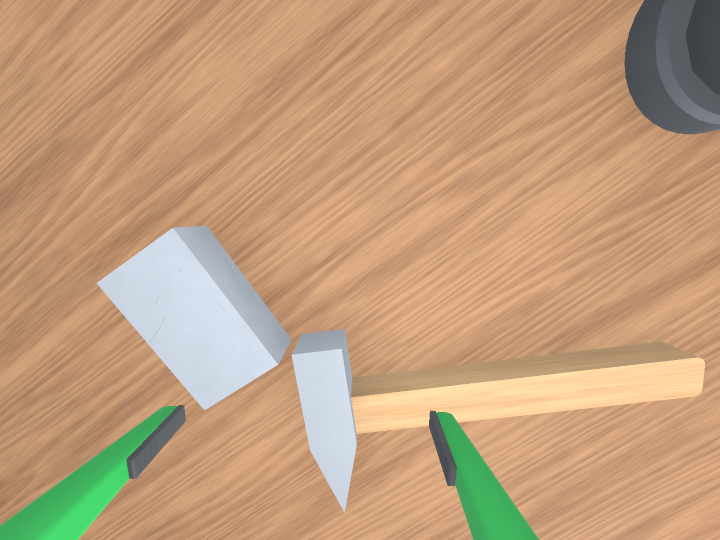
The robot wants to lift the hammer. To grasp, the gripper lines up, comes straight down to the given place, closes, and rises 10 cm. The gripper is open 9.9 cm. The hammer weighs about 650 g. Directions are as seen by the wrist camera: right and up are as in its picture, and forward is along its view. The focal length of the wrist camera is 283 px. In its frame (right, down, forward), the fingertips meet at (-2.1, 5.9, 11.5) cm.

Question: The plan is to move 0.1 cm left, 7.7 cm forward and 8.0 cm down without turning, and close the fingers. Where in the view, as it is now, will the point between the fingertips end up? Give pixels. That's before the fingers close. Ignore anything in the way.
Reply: (327, 474)

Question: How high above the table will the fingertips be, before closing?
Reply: 1.5 cm

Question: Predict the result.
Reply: It swings in the fingers, since they grip too far from its center of mass.
